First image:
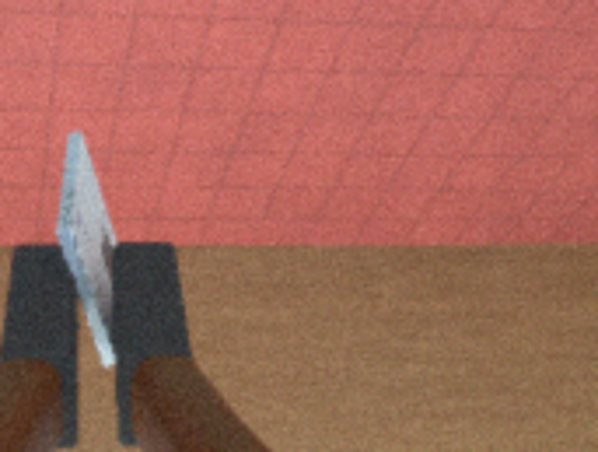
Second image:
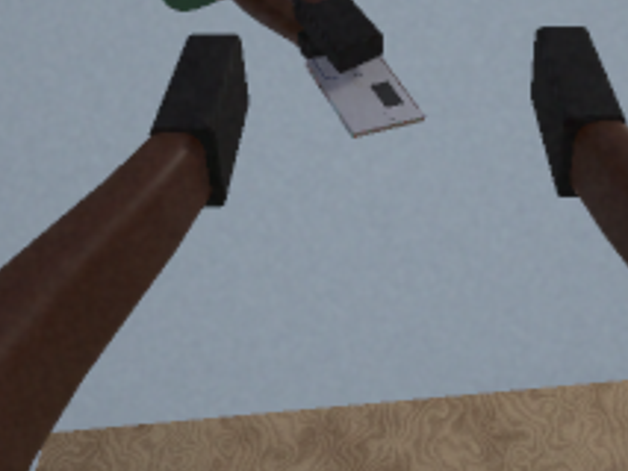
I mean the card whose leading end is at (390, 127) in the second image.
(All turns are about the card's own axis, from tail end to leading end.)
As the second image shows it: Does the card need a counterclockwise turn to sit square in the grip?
yes

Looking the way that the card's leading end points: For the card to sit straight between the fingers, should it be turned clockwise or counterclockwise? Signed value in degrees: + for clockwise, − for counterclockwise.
15

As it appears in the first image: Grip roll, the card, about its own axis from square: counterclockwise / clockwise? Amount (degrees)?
15° counterclockwise

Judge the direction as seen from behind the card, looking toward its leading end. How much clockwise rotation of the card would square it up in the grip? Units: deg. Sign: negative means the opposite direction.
15
